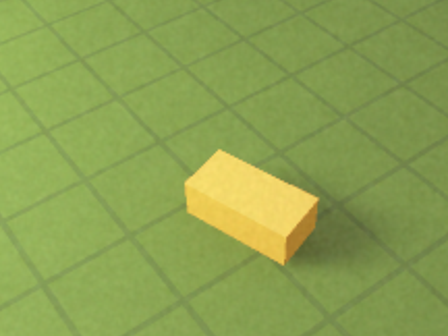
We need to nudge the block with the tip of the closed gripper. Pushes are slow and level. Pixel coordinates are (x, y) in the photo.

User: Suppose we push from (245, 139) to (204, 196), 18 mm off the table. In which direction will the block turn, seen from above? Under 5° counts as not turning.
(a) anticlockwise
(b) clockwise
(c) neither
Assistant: a
